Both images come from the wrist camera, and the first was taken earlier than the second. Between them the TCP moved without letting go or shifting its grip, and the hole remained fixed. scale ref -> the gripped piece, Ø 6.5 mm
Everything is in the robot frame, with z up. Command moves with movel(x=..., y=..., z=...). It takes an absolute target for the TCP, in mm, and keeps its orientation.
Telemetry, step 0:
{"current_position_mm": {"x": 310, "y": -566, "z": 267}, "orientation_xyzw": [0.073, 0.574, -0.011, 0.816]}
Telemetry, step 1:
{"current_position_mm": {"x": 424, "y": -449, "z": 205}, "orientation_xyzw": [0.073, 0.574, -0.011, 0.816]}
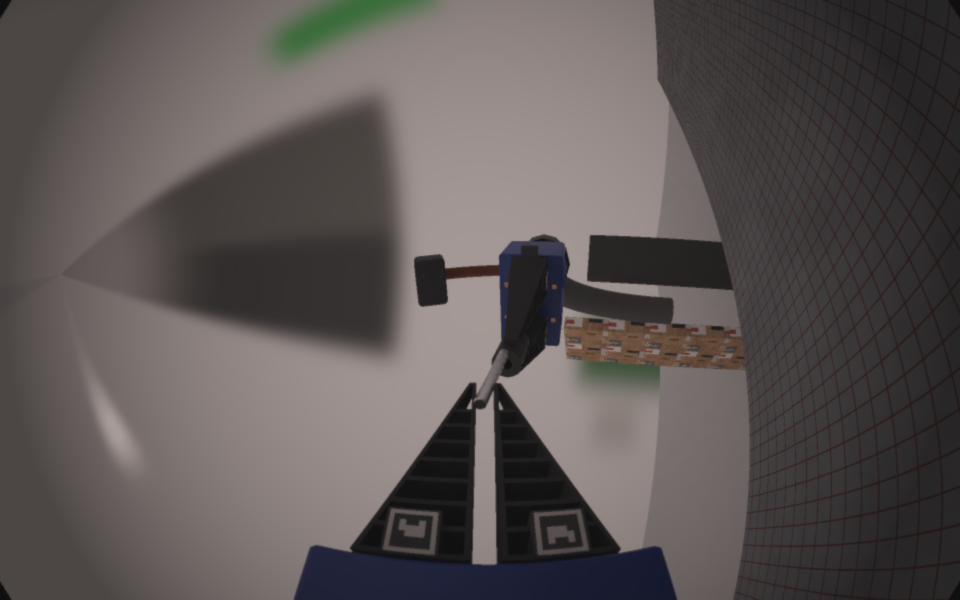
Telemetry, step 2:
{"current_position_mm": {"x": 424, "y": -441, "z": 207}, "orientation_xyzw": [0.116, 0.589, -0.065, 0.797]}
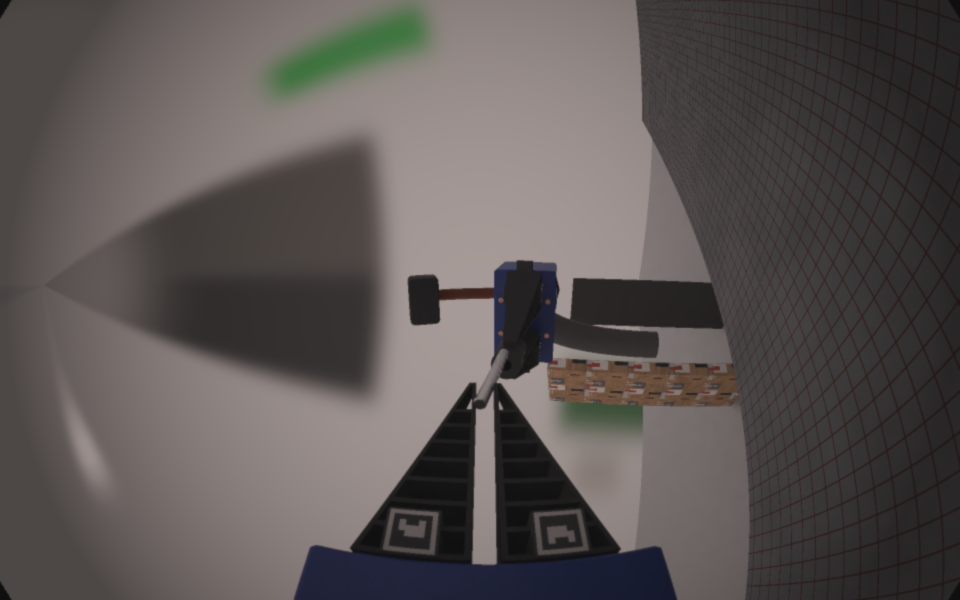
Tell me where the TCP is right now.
{"x": 424, "y": -441, "z": 207}
